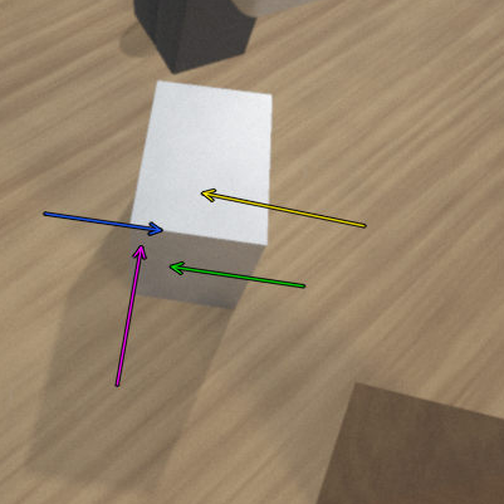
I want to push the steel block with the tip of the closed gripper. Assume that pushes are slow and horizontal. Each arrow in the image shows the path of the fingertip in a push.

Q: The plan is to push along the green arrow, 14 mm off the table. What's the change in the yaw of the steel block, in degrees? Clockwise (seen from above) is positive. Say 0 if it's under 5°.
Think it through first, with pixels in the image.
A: The push goes from [303, 286] to [171, 266].
In the image, it goes mostly left.
The center of mass is at [197, 199]. Projected to the push's height, it's at [193, 220].
The push's line passes below the center of mass.
Pushing left, below the center of mass, turns it clockwise.
Answer: 52
